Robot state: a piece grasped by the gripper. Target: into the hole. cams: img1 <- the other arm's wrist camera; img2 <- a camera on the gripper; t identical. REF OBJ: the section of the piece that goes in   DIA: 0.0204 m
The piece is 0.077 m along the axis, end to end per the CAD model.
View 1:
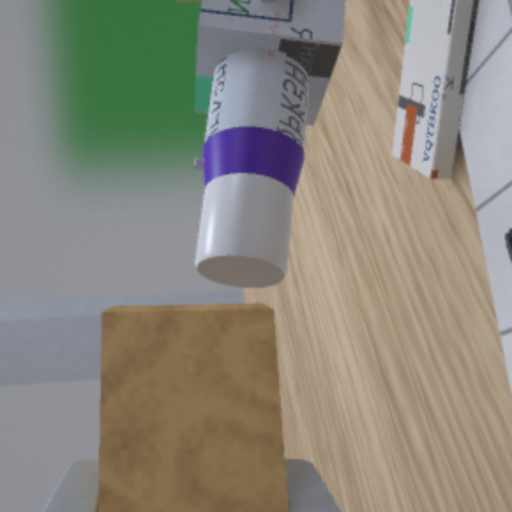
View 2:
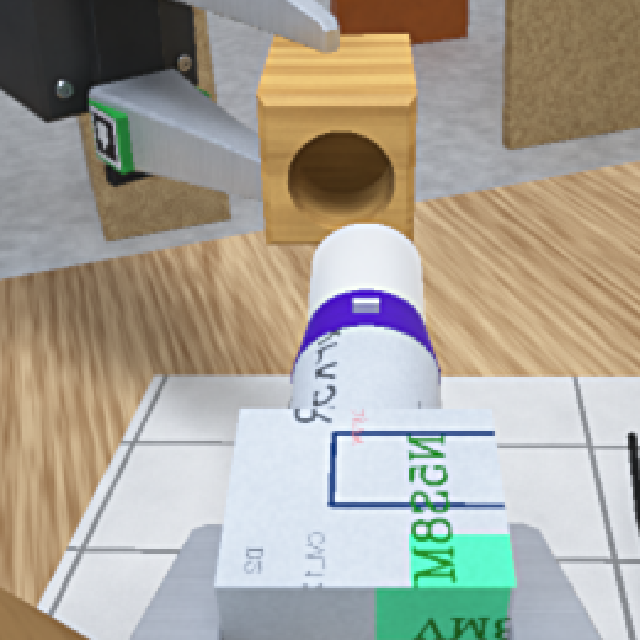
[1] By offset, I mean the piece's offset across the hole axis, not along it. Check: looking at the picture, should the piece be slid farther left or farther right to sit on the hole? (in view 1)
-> Farther left
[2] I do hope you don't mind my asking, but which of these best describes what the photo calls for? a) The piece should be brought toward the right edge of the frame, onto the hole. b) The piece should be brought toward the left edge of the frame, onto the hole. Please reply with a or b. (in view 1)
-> b
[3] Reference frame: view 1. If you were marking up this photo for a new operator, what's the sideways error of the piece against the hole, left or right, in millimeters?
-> Right, 10.7 mm
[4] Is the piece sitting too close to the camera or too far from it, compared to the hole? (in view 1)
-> Too far
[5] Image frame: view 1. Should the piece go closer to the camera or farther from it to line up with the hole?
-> Closer
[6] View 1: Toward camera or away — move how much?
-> 5.6 mm toward the camera.
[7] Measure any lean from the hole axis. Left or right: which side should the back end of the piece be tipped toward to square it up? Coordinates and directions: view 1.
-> Left
